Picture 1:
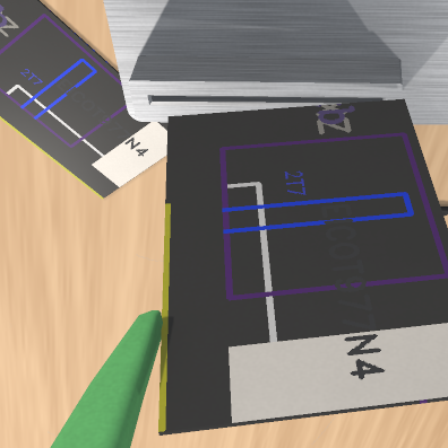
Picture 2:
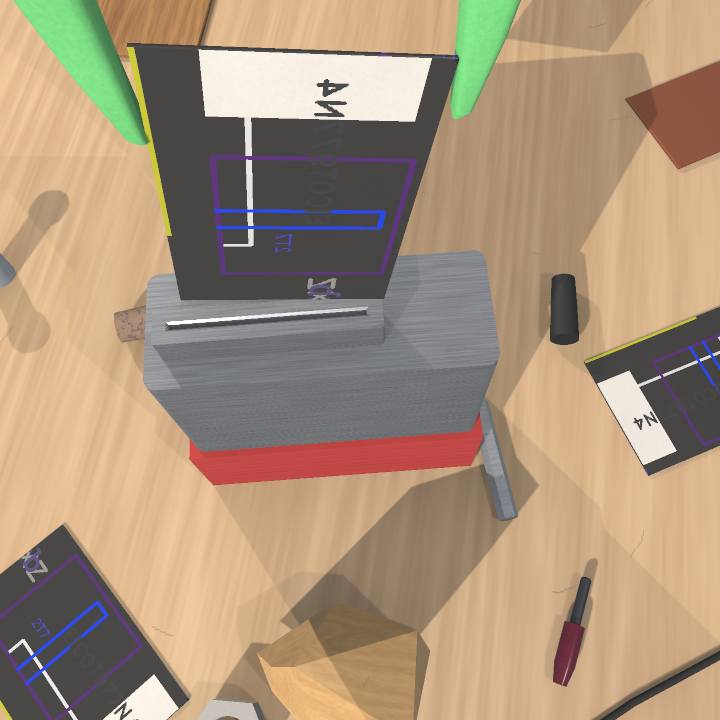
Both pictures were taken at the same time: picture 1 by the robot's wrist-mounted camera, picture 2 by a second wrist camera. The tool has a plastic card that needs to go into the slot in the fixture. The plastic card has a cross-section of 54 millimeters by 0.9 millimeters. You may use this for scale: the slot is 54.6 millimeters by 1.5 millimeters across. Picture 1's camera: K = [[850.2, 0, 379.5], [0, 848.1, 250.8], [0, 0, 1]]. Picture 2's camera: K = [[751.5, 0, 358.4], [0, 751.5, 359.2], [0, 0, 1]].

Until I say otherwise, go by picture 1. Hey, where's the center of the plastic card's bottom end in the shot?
x=288, y=108
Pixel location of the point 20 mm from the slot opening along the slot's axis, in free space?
x=259, y=152
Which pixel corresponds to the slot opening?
x=267, y=101
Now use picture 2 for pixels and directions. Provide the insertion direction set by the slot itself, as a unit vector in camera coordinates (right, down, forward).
[0.03, 0.38, 0.92]
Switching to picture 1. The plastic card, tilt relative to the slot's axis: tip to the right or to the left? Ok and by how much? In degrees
left, 8.4 deg
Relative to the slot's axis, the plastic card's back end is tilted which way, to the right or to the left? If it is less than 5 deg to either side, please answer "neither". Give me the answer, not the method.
right
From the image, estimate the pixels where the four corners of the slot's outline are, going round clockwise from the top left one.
x=154, y=97, x=379, y=99, x=379, y=105, x=155, y=102
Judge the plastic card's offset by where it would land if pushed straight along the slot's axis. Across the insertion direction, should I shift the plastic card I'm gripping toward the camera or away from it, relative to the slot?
I should shift it away from the camera.
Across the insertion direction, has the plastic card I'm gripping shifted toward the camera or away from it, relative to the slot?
It has shifted toward the camera.
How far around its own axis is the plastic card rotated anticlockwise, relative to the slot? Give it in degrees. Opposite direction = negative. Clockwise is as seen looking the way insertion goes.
0.0
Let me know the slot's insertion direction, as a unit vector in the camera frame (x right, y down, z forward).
[-0.01, -0.69, 0.72]
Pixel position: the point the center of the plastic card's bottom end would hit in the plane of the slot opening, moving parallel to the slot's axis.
x=290, y=92
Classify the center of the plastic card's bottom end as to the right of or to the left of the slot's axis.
right
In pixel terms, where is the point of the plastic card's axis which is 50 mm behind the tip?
x=311, y=256
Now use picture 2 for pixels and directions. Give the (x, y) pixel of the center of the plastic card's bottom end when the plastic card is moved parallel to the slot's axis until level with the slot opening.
x=287, y=309
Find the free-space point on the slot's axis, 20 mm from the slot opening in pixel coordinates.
x=255, y=284
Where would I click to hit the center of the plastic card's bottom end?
x=284, y=298
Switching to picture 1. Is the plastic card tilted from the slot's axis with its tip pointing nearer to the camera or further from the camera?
further
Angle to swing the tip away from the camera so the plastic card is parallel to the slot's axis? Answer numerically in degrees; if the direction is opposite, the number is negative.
-2.0
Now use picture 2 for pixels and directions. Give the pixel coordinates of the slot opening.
x=267, y=318
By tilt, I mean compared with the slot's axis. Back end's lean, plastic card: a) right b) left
a
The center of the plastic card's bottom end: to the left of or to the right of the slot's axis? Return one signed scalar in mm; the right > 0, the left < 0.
6
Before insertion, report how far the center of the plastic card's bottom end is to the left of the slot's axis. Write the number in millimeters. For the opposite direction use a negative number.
-6
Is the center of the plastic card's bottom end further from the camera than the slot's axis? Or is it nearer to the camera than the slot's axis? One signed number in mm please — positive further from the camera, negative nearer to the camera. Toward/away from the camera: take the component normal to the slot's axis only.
1
